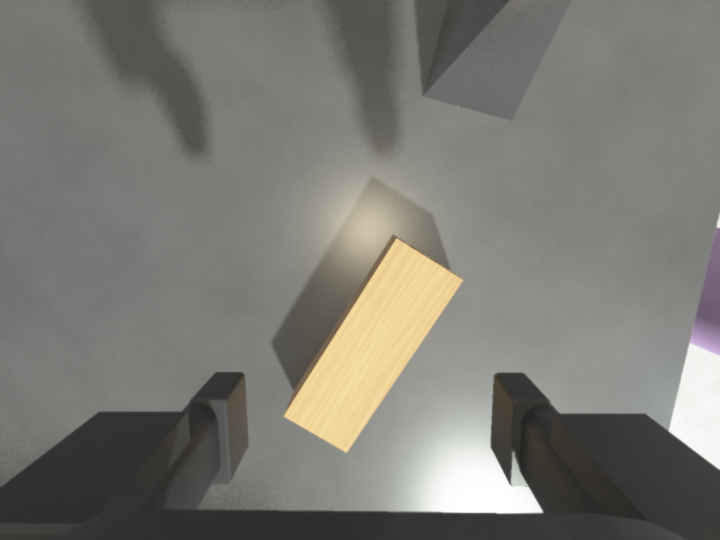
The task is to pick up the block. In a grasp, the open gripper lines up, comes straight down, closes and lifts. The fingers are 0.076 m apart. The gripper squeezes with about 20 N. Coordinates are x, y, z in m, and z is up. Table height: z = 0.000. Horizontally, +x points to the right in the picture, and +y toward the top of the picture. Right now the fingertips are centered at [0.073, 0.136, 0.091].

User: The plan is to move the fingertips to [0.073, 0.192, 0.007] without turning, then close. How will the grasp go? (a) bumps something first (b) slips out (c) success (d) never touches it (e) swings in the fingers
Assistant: b
